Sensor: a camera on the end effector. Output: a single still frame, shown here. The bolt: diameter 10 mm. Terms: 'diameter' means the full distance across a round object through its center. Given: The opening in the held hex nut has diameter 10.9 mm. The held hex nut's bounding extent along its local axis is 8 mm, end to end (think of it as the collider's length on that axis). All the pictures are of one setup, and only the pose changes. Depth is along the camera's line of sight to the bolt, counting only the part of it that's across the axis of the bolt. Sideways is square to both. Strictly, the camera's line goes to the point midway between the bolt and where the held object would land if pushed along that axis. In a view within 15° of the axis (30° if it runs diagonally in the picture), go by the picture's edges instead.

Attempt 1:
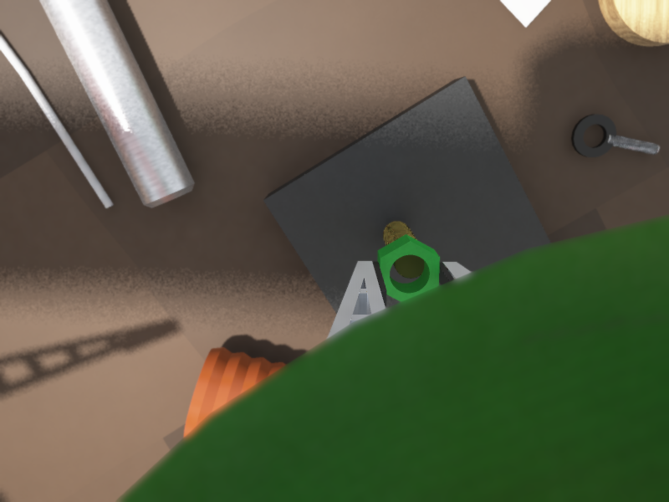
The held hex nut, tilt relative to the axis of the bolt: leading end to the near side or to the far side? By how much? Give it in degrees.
0°
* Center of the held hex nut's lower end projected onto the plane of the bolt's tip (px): (405, 265)

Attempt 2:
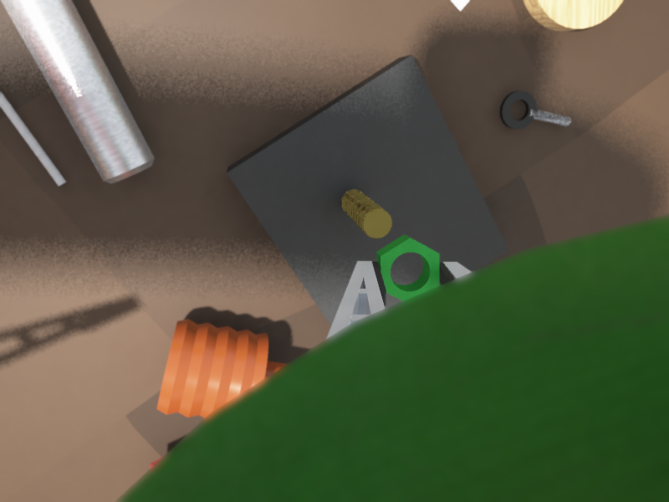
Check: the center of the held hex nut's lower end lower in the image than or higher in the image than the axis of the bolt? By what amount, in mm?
Lower, 7.9 mm
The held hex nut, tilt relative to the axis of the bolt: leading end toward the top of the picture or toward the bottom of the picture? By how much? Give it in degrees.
Down, 8°
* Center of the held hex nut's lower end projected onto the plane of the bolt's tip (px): (386, 247)

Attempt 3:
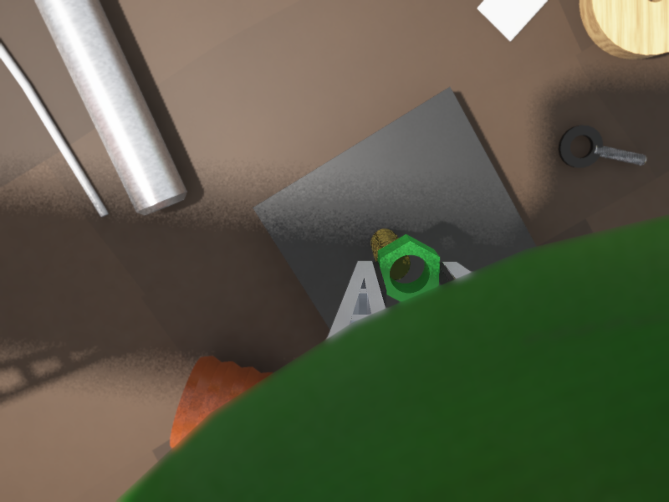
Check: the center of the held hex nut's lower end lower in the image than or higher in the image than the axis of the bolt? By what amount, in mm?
0.0 mm
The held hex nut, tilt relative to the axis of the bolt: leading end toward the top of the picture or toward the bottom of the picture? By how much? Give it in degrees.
Up, 4°
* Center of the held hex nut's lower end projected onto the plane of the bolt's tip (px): (405, 264)

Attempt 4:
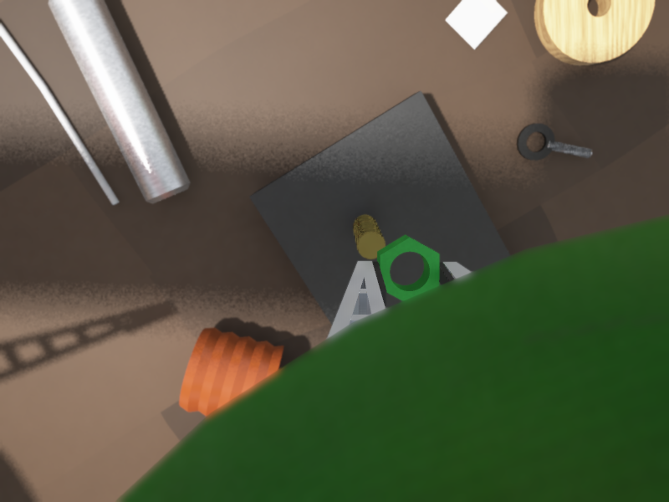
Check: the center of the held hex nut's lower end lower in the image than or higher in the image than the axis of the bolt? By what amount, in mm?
Higher, 0.3 mm
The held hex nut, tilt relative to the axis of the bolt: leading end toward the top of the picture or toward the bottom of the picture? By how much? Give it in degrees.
Down, 6°
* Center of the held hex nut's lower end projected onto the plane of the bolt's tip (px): (393, 244)

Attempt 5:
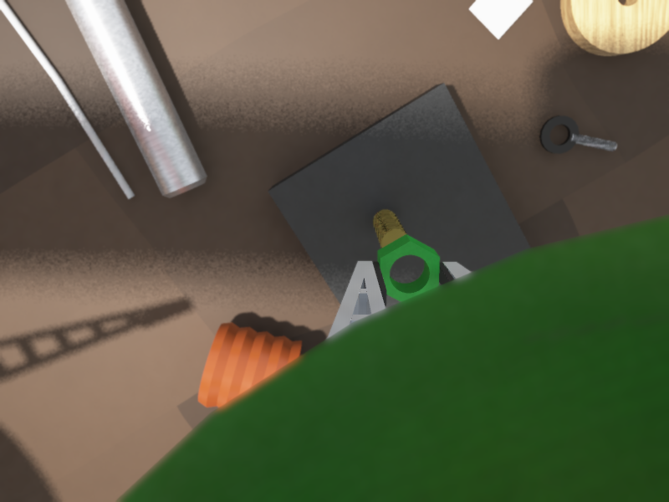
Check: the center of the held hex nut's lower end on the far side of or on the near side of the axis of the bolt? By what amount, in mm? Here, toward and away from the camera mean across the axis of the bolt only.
0.0 mm
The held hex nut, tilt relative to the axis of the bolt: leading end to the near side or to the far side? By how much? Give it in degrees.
0°
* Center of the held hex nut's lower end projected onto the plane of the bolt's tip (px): (395, 243)

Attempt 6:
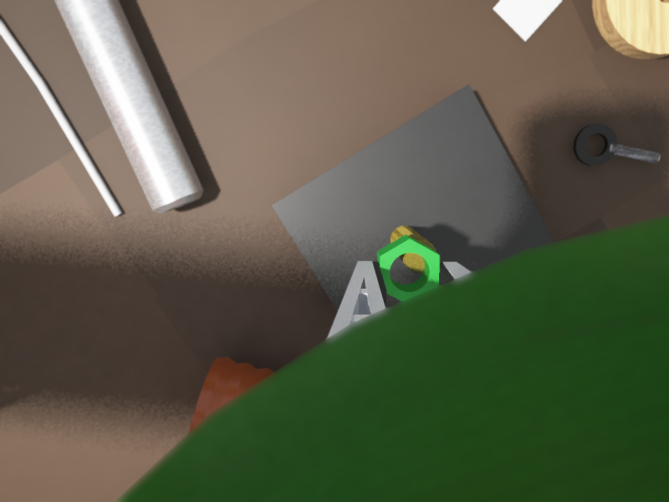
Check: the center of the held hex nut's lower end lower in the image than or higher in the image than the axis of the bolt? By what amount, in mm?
Lower, 2.5 mm
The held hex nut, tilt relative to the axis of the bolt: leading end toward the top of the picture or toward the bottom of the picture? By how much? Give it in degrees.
Up, 1°
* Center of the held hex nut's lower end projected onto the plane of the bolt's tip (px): (405, 265)

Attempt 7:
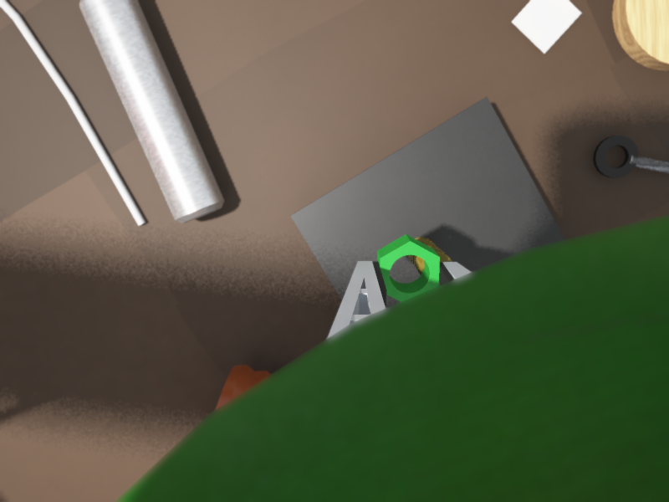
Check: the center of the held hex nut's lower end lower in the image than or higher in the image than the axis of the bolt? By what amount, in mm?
Higher, 1.2 mm
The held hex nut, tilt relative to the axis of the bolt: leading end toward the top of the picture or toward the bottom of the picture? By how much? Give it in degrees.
Up, 6°
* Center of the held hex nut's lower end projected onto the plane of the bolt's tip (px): (405, 264)

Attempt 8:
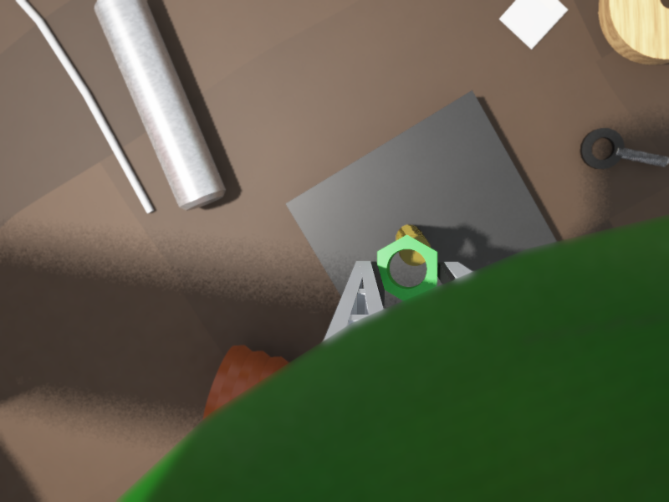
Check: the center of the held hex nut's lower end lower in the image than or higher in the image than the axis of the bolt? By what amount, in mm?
Lower, 3.6 mm
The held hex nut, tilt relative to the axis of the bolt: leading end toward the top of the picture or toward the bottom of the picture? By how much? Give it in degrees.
Down, 8°
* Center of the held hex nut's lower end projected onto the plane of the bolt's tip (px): (407, 262)
